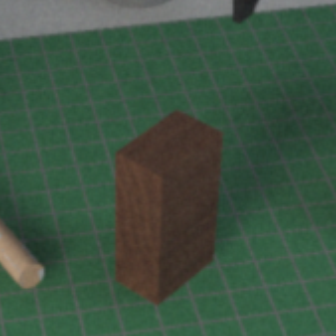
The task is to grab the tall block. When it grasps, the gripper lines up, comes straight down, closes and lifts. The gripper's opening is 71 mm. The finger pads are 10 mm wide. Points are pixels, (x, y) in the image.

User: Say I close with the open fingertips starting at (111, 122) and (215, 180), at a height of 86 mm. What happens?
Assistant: It's held firmly, and lifts cleanly.
